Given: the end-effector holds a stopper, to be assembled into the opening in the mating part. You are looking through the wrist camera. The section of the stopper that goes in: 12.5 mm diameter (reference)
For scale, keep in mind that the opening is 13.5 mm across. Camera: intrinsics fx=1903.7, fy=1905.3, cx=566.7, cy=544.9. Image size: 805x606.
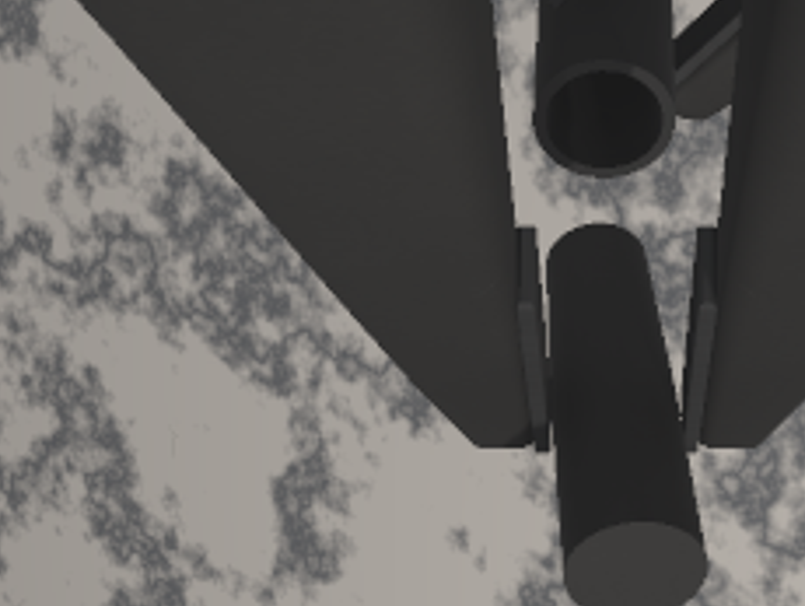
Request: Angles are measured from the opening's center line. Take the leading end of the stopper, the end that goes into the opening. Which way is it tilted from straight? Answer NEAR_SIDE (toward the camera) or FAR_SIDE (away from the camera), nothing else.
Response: FAR_SIDE
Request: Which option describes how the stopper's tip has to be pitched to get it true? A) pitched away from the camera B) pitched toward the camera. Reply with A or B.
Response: B
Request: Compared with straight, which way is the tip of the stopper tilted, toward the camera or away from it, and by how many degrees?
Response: Away from the camera, 2°
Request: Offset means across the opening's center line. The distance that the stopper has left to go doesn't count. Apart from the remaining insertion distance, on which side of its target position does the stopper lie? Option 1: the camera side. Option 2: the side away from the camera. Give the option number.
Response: 2
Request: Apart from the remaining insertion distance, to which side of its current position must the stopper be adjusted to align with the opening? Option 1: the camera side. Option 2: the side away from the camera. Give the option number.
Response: 1
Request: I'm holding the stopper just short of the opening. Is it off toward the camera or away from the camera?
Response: It's off away from the camera.
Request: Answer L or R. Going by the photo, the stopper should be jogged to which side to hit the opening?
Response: R
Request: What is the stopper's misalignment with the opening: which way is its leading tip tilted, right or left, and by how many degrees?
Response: Left, 5 degrees
